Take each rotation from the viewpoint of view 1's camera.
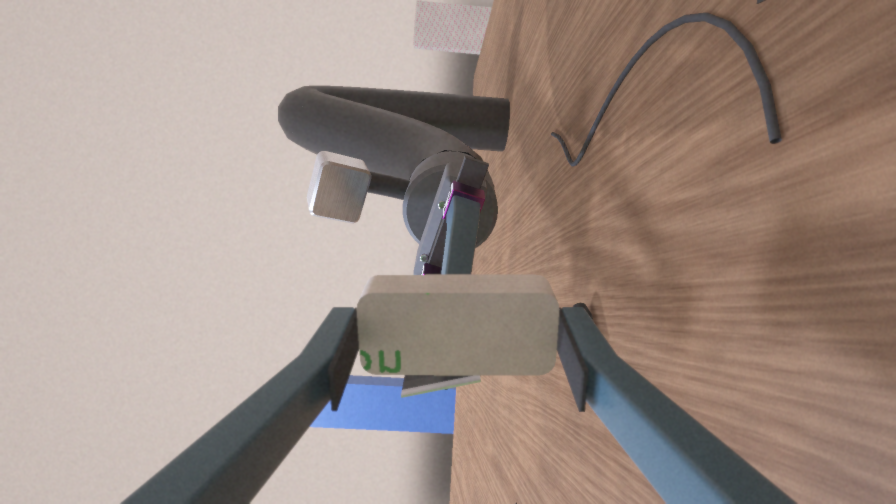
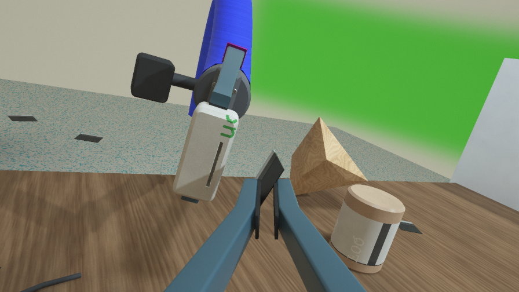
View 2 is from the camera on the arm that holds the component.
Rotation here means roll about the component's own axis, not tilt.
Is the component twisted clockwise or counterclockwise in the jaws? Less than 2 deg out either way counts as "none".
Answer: Counterclockwise
